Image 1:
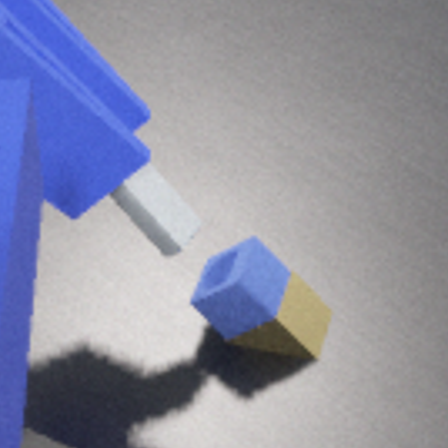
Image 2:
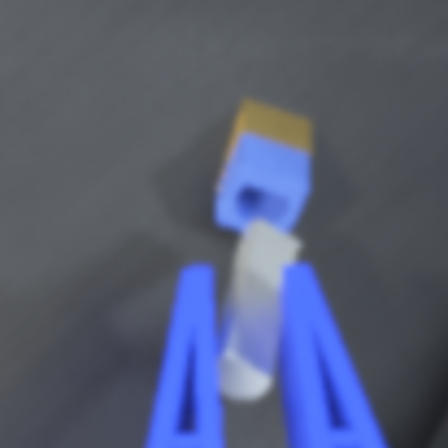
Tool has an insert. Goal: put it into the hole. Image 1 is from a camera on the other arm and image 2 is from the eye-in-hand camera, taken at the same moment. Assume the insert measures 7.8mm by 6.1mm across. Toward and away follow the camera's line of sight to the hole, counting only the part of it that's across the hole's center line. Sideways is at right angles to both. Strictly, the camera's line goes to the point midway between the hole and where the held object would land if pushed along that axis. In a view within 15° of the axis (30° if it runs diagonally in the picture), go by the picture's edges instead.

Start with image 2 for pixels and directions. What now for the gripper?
Swing the insert's back end 6° right, pivoting on its tip. Roll it 11° counterclockwise, as seen from its back end. Shift the insert 1.4 mm left. Then push it straight in.
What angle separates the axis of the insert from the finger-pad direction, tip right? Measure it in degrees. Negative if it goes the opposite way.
12
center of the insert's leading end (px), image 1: [184, 240]
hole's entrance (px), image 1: [222, 269]
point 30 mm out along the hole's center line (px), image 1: [88, 135]
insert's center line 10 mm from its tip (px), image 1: [141, 192]
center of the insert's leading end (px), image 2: [270, 239]
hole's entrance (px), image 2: [262, 203]
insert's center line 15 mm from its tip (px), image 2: [255, 305]
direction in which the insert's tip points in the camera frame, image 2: [0.18, -0.63, 0.76]
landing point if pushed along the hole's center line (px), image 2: [271, 206]
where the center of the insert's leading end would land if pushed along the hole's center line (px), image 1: [220, 275]
